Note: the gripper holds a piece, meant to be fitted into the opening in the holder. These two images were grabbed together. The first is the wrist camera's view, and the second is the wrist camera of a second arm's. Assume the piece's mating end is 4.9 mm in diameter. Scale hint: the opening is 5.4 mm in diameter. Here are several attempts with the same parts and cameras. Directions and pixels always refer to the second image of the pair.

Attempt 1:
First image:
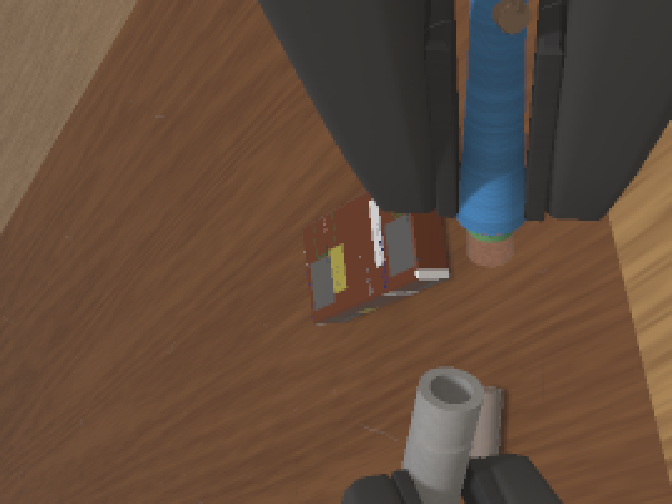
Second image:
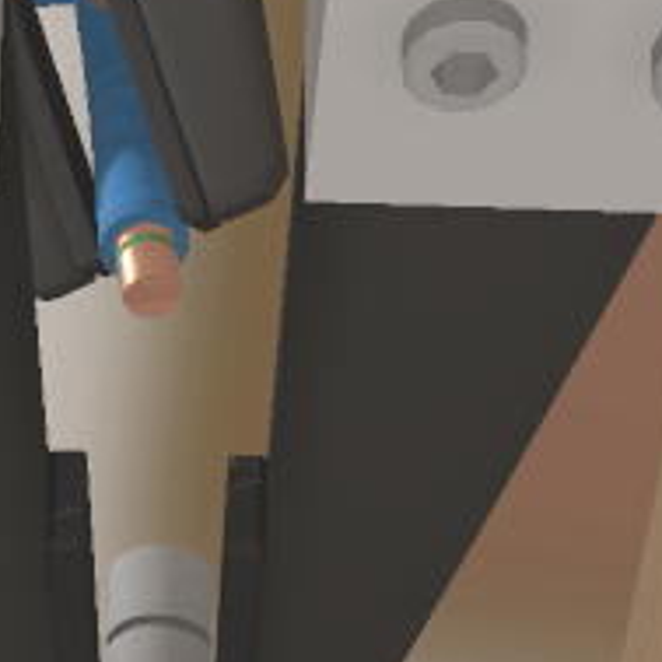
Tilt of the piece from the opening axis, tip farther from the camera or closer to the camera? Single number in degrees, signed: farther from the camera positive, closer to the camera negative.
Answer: -3

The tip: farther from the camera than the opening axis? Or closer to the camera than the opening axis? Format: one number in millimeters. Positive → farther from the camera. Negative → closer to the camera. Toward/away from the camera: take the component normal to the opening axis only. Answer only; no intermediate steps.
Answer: -3.7
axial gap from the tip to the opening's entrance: 23.0 mm

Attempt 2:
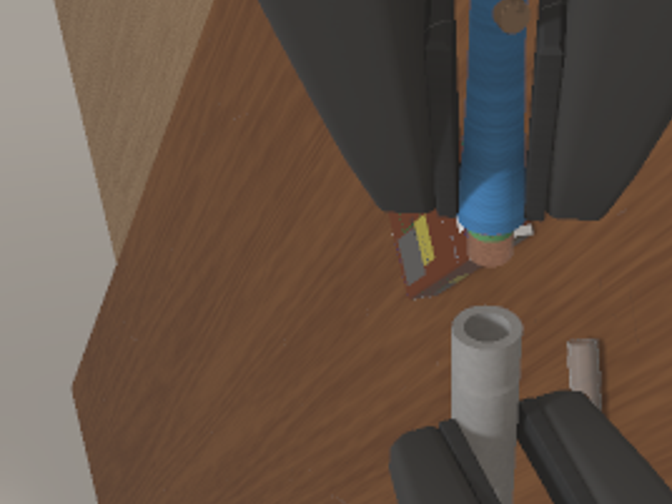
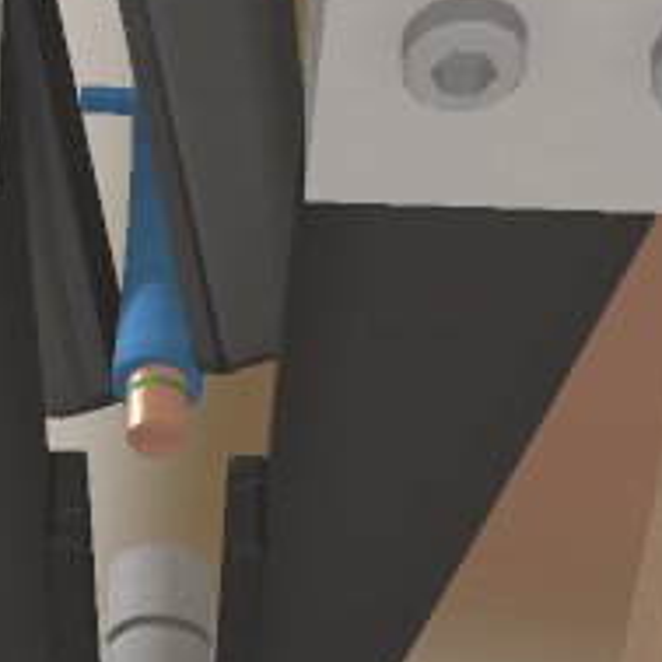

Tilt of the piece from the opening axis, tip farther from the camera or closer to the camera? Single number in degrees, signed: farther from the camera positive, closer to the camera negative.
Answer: 0

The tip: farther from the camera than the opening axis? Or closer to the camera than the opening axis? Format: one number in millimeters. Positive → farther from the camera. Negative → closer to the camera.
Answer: -1.4
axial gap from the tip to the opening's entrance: 11.4 mm

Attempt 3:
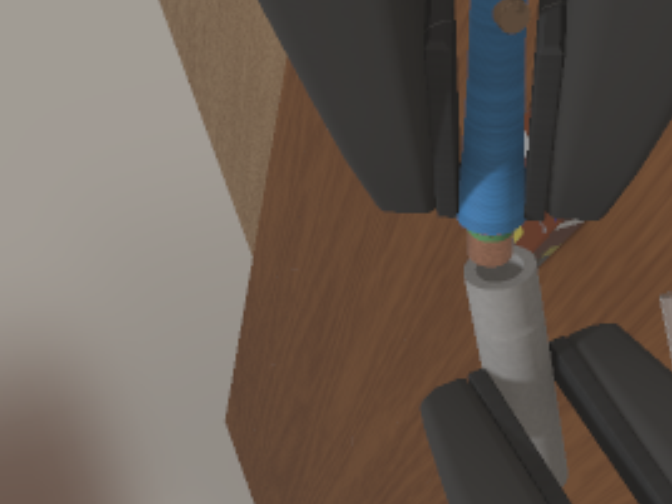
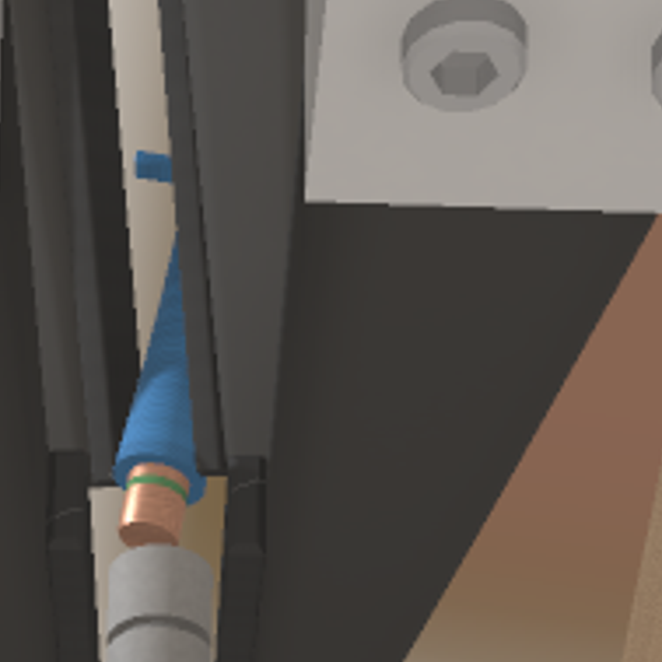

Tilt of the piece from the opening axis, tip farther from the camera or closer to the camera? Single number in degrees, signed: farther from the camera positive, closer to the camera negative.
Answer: 4

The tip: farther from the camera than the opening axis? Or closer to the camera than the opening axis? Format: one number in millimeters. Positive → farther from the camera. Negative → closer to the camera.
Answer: -0.7
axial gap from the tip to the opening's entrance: 2.7 mm

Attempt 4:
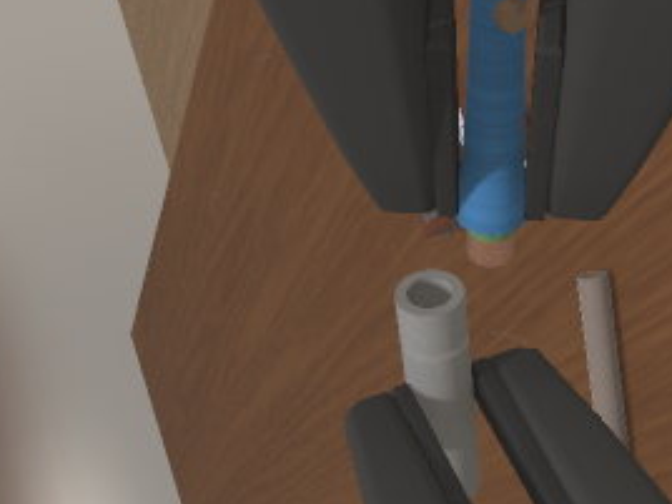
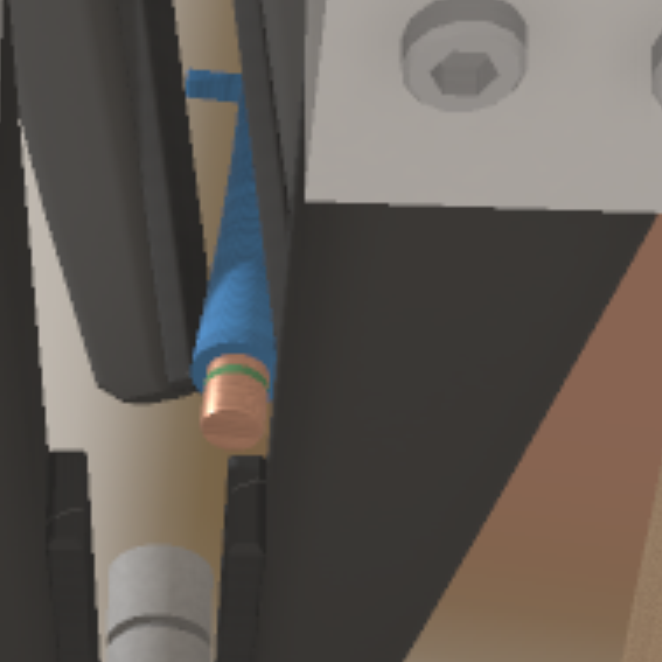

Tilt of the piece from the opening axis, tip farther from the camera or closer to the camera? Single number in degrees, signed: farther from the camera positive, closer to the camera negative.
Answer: -1

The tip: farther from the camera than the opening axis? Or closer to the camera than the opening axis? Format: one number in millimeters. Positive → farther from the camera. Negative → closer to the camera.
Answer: -6.5
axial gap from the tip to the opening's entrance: 8.6 mm
